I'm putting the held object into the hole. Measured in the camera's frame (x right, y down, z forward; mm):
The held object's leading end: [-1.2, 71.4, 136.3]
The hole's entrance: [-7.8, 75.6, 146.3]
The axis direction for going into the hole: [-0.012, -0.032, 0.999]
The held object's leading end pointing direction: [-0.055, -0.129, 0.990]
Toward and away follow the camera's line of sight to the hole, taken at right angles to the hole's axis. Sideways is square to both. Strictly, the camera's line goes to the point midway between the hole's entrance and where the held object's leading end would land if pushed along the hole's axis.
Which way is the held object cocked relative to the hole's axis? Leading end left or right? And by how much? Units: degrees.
3 deg left
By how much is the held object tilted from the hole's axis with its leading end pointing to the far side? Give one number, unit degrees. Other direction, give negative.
-5
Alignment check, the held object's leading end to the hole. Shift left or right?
Left
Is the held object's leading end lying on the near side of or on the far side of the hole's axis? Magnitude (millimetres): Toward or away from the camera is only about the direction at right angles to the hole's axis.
4.7 mm to the near side
